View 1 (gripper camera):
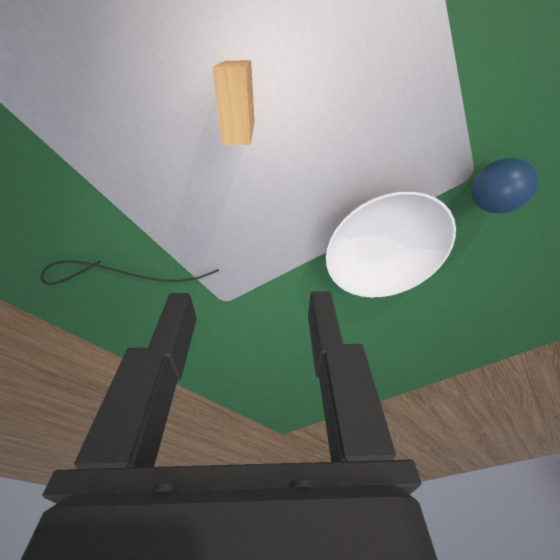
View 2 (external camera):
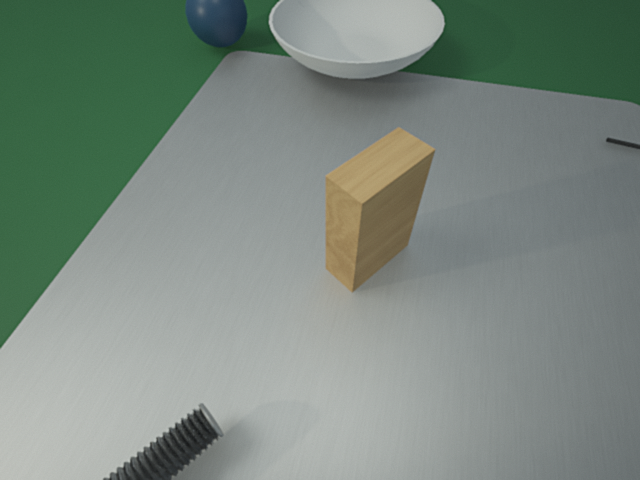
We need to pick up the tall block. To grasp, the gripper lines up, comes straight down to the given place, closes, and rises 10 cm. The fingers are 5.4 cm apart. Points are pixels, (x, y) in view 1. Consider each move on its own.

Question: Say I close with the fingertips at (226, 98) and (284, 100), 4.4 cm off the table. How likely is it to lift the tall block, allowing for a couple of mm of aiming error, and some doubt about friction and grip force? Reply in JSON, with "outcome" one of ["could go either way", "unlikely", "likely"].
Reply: {"outcome": "unlikely"}

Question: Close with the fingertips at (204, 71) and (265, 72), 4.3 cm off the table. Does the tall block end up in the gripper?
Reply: Yes.

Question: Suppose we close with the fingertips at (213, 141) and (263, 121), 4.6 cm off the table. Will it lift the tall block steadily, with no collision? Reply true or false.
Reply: true
